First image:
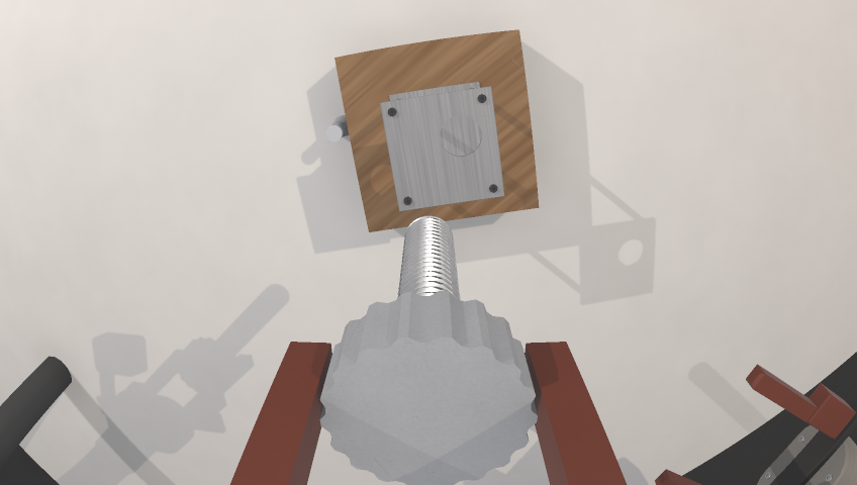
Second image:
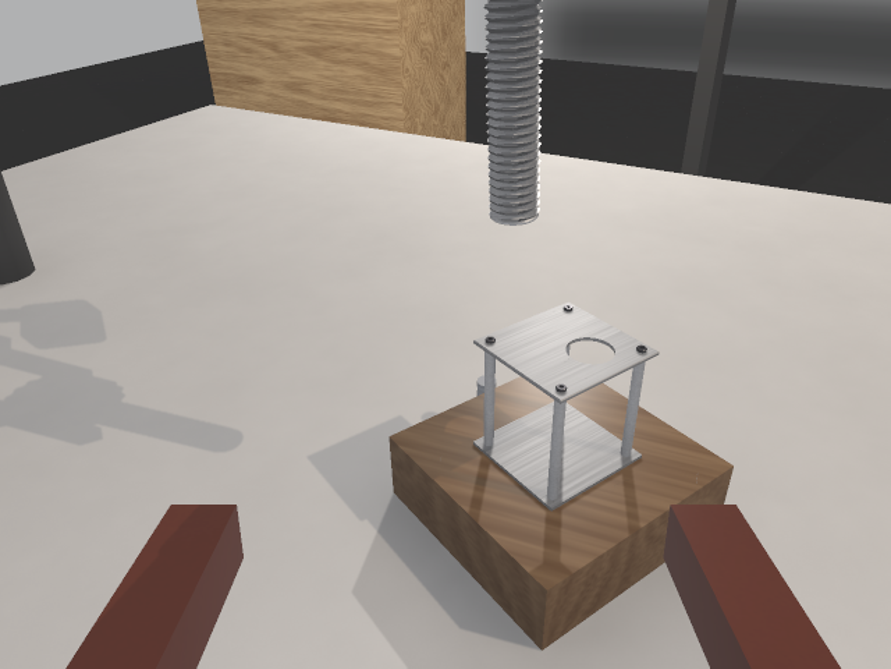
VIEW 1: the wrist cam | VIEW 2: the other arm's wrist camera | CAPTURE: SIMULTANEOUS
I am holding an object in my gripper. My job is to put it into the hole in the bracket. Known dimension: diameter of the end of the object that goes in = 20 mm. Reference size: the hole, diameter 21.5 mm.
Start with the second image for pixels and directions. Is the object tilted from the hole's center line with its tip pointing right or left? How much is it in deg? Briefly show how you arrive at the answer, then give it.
Tip at (514, 215)
50 mm back along its center line: (513, 83)
If it were straight, that would be at (518, 82)
The difference has a component of 4.9 px left
At about 2.84 px/mm, that's 4.9 / 2.84 = 1.7 mm
Its back end leans asin(1.7 / 50) = 2° that way, so its tip points right
So: right, 2°
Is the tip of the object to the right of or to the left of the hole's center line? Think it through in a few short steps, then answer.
Tip at (514, 215), hole at (590, 350)
Gap along the axis ≈ 62.9 mm
Pushed straight in, it lands at (509, 351)
Its miss has a component of 80.6 px left
Scale that way ≈ 2.3 px/mm
Offset = 80.6 / 2.3 = 35.0 mm
So: left
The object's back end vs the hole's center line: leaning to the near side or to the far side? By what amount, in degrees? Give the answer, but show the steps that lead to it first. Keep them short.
If it were straight, the object would be seen about 68° from end-on
It's seen about 67° from end-on
Its back end leans 68 - 67 = 1° to the near side, so its tip points to the far side
So: near side, 1°
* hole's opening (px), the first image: (460, 136)
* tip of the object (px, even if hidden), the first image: (428, 237)
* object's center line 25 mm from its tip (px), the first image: (428, 265)
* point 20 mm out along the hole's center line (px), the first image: (463, 142)
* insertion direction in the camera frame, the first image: [0.00, -0.37, 0.93]
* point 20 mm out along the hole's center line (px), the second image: (594, 310)
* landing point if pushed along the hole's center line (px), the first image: (428, 194)
